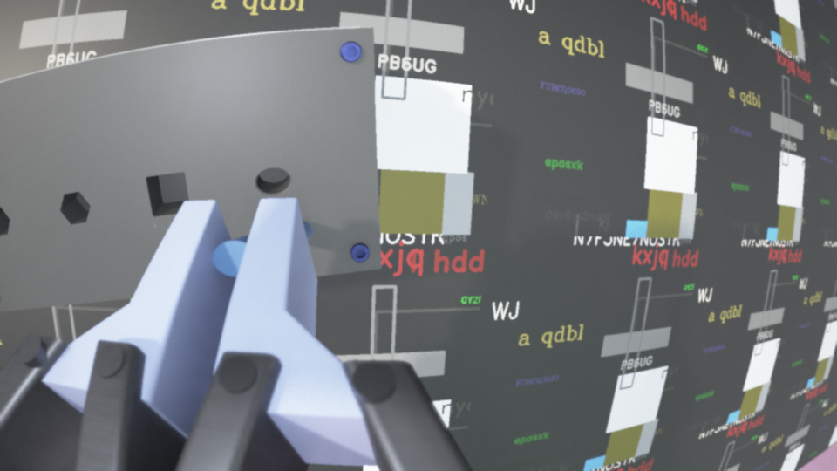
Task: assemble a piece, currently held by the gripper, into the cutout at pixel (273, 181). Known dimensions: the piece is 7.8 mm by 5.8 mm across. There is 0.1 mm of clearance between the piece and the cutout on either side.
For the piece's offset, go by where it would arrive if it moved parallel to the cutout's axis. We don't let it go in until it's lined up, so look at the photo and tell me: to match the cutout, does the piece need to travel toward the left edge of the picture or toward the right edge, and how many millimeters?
Toward the left edge, 5.4 mm
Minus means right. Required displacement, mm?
5.4 mm
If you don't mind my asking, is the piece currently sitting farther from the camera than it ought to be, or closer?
farther
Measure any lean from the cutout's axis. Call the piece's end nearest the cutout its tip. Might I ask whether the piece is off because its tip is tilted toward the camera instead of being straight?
No
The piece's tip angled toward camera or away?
away
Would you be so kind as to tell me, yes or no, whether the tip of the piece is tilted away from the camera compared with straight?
Yes
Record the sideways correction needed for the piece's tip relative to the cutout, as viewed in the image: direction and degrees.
Left, 16°
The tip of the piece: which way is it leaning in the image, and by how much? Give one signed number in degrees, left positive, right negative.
-16°
